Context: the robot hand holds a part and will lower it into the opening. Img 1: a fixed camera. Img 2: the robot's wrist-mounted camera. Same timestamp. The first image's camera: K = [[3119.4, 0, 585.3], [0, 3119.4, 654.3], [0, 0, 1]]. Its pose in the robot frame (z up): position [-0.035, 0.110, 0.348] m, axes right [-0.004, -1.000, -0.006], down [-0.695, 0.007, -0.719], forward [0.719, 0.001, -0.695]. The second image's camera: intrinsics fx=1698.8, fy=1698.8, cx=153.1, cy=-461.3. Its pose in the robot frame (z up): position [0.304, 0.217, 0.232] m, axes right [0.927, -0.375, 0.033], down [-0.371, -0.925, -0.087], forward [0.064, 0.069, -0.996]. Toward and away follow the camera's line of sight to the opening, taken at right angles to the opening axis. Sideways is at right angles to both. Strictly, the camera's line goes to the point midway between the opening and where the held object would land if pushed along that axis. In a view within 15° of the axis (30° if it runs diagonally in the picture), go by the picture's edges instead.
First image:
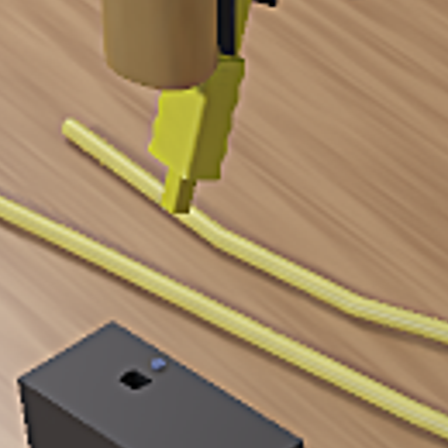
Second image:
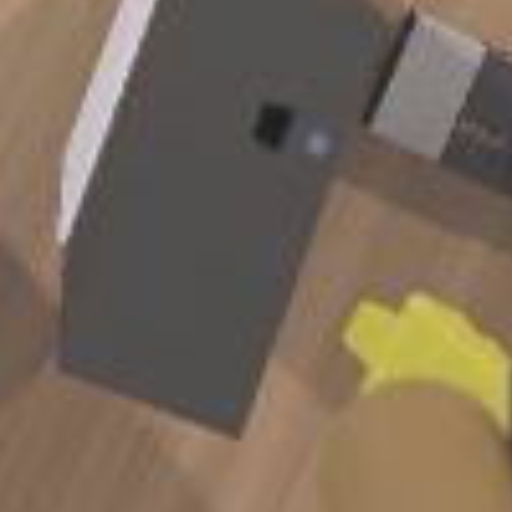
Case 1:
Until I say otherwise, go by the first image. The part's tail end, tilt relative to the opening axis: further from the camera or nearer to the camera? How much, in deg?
further, 14.0°

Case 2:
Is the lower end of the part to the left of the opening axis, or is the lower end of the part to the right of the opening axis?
right

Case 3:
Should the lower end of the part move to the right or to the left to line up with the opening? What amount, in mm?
left, 8.2 mm

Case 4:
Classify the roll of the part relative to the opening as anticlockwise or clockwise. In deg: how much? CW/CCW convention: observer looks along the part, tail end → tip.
Unclear from this view: somewhere between 17.0° clockwise and 11.0° anticlockwise. I'd look again from closer, or from another side.
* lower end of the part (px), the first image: x=174, y=208
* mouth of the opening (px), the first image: x=134, y=380
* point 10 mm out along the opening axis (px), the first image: x=127, y=323
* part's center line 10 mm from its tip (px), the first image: x=189, y=138
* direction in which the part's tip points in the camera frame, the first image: [-0.27, 0.86, 0.44]
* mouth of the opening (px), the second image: x=273, y=126
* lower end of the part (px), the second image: x=364, y=326
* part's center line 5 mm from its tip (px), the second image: x=399, y=360
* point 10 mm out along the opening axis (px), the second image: x=285, y=156
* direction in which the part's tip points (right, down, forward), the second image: [-0.39, -0.07, 0.92]
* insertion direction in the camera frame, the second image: [-0.03, 0.09, 1.00]
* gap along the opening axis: 28.6 mm
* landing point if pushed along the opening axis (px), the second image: x=314, y=208
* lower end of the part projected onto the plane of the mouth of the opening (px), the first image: x=194, y=376

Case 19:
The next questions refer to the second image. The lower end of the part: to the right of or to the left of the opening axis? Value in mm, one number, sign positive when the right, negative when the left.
0.7

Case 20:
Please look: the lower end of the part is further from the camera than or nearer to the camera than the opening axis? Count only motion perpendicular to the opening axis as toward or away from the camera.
further
